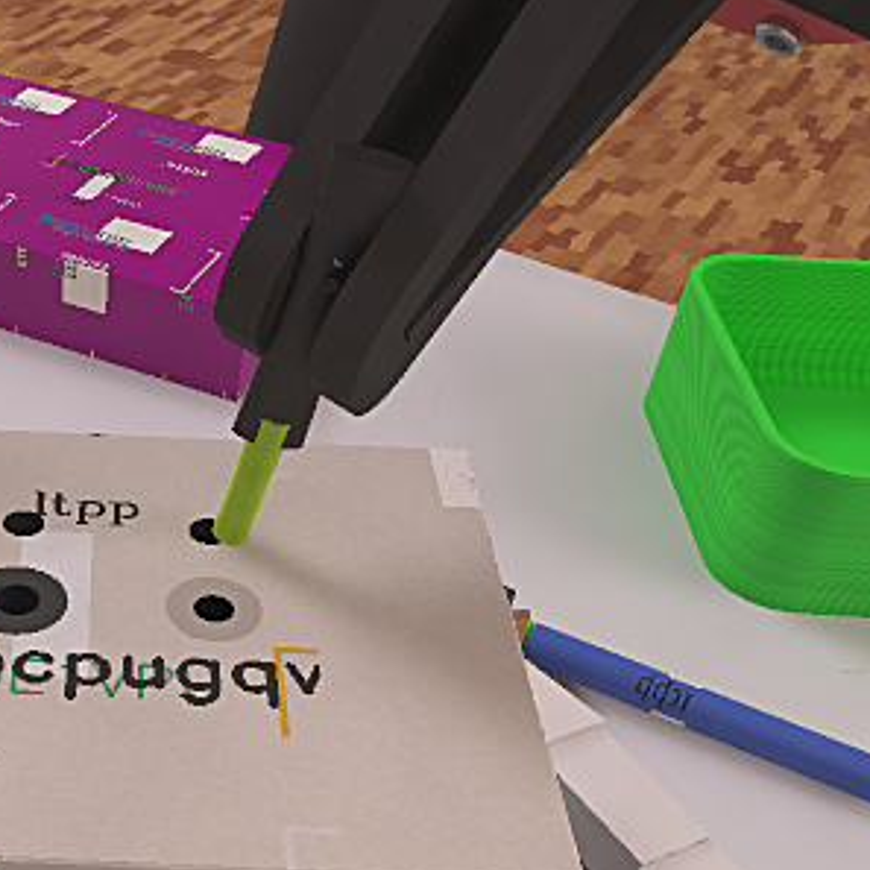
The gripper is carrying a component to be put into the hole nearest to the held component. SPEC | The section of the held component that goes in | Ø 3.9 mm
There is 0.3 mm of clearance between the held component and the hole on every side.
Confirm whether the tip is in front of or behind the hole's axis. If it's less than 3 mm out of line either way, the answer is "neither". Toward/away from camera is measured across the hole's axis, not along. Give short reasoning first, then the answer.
Tip at [230, 534], hole at [209, 531]
Gap along the axis ≈ 0.5 mm
Pushed straight in, it lands at [229, 537]
Its miss has a component of 3.8 px toward the viewer
Scale that way ≈ 5.85 px/mm
Offset = 3.8 / 5.85 = 0.6 mm
Final answer: neither

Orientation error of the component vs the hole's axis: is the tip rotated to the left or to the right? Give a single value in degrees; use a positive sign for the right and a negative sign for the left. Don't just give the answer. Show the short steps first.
Tip at [230, 534]
30 mm back along its center line: [322, 294]
If it were straight, that would be at [266, 277]
The difference has a component of 57.1 px to the right
At about 11.05 px/mm, that's 57.1 / 11.05 = 5.2 mm
Its rear end leans asin(5.2 / 30) = 10° that way, so its tip points to the left
Final answer: -10

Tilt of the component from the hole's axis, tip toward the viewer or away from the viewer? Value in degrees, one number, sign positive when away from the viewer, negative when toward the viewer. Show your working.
If it were straight, the component would be seen about 52° from end-on
It's seen about 50° from end-on
Its rear end leans 52 - 50 = 2° toward the viewer, so its tip points away from the viewer
Final answer: 2
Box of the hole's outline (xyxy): [188, 518, 230, 544]
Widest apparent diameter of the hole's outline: 42 px
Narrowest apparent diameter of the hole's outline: 26 px
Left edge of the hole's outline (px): [188, 529]
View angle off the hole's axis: 52°
